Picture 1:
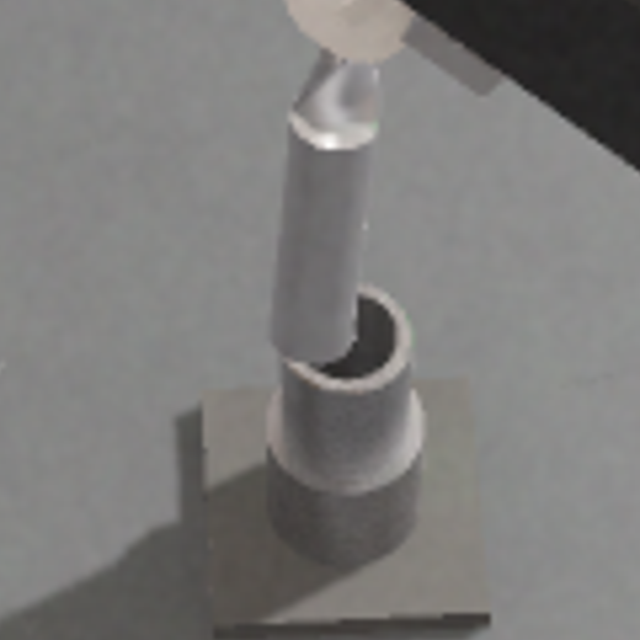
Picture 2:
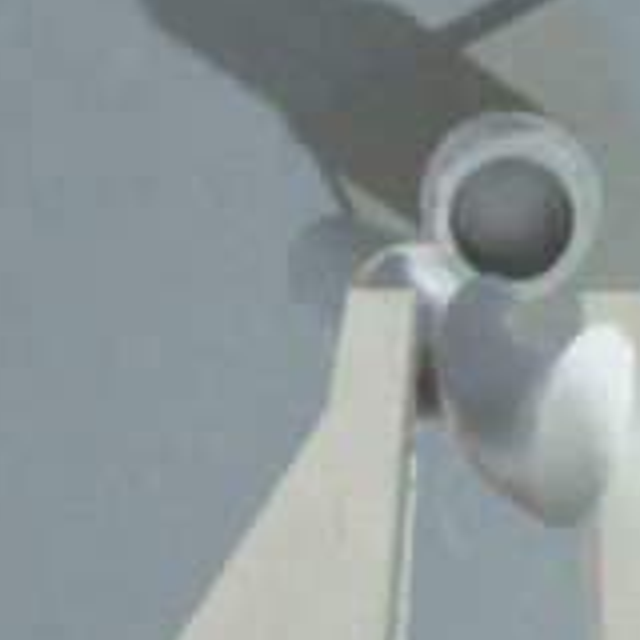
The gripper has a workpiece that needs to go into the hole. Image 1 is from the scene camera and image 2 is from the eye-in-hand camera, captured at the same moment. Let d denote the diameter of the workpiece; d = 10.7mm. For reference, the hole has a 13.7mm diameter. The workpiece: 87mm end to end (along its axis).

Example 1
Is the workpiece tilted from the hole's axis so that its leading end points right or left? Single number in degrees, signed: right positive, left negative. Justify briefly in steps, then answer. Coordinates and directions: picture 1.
Leading end at [310, 340]
30 mm back along its center line: [329, 167]
If it were straight, that would be at [311, 208]
The difference has a component of 17.9 px right
At about 8.26 px/mm, that's 17.9 / 8.26 = 2.2 mm
Its rear end leans asin(2.2 / 30) = 4° that way, so its leading end points left
Final answer: -4
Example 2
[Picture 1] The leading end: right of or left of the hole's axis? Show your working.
Leading end at [310, 340], hole at [346, 336]
Gap along the axis ≈ 24.7 mm
Pushed straight in, it lands at [310, 440]
Its miss has a component of 35.3 px left
Scale that way ≈ 7.63 px/mm
Offset = 35.3 / 7.63 = 4.6 mm
Final answer: Left
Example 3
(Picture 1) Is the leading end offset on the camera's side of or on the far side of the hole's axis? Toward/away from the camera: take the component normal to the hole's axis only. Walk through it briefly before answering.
Leading end at [310, 340], hole at [346, 336]
Gap along the axis ≈ 24.7 mm
Pushed straight in, it lands at [310, 440]
Its miss has a component of 104.7 px towards the camera
Scale that way ≈ 6.52 px/mm
Offset = 104.7 / 6.52 = 16.1 mm
Final answer: Camera's side
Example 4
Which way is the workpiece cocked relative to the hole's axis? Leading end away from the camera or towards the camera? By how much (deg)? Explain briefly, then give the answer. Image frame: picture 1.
Leading end at [310, 340]
30 mm back along its center line: [329, 167]
If it were straight, that would be at [311, 208]
The difference has a component of 44.4 px away from the camera
At about 6.9 px/mm, that's 44.4 / 6.9 = 6.4 mm
Its rear end leans asin(6.4 / 30) = 12° that way, so its leading end points towards the camera
Final answer: Towards, 12 deg
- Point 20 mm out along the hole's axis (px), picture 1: [347, 253]
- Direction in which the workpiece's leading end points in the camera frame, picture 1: [-0.09, 0.65, 0.75]
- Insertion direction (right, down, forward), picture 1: [-0.01, 0.48, 0.88]
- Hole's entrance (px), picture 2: [511, 219]
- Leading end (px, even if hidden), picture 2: [339, 269]
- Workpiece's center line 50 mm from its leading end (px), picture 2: [441, 335]
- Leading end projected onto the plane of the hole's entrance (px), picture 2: [358, 242]
